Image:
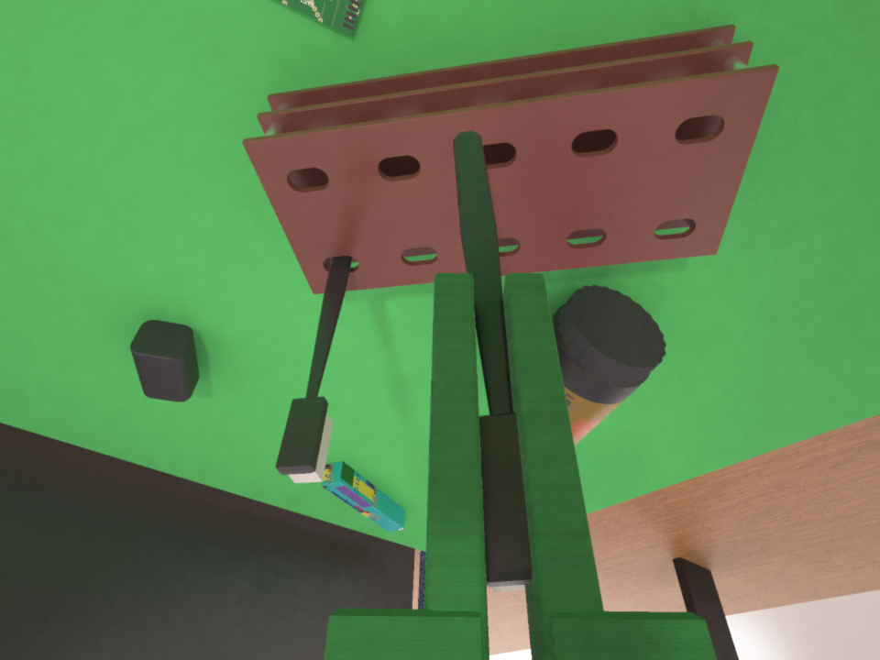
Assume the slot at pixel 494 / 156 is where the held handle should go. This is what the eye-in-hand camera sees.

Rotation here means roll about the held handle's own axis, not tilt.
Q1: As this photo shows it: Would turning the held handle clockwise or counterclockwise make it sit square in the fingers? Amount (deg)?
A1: 8 degrees clockwise
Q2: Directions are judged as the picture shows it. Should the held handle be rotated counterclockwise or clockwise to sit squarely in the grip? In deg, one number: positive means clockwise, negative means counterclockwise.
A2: 8
